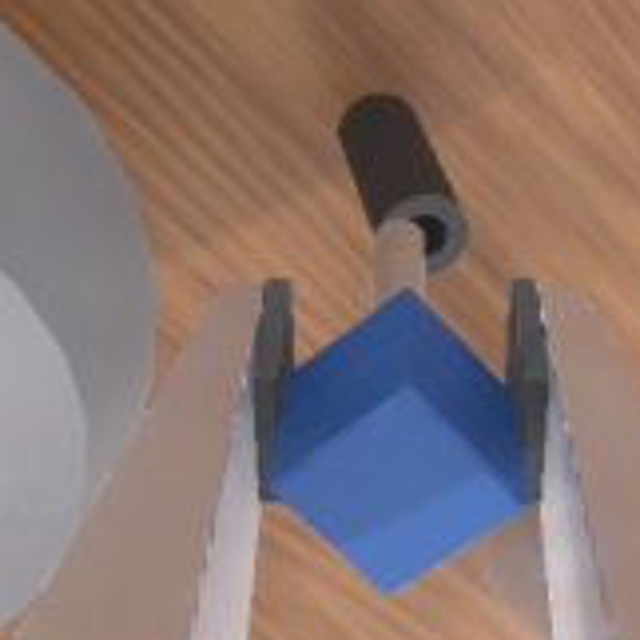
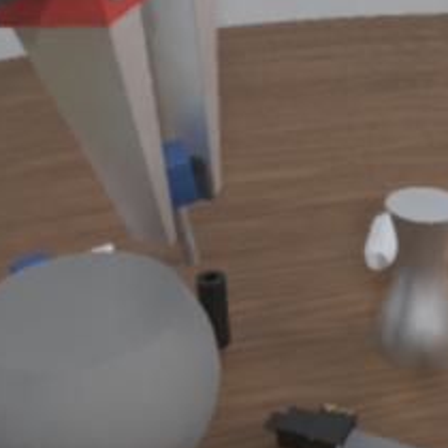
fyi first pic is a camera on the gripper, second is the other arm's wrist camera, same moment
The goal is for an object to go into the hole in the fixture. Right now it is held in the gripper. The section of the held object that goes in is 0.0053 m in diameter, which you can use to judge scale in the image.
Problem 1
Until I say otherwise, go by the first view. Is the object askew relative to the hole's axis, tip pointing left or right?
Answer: right
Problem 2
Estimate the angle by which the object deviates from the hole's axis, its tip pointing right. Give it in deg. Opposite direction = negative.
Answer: +10
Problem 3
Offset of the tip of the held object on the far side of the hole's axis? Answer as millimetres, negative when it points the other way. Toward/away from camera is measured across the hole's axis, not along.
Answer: -6
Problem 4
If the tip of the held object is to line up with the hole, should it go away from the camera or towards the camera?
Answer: away
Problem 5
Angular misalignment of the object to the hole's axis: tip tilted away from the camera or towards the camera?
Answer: away
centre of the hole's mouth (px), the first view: [423, 236]
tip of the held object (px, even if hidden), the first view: [398, 237]
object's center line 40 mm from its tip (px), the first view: [398, 464]
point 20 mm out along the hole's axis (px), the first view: [464, 332]
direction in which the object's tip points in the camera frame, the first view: [0.01, -0.50, 0.87]
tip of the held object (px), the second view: [191, 263]
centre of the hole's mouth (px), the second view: [210, 277]
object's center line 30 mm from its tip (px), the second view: [172, 192]
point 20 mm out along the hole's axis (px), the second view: [205, 226]
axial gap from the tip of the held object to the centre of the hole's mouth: 7 mm
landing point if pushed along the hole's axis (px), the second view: [193, 280]
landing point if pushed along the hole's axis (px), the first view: [386, 205]
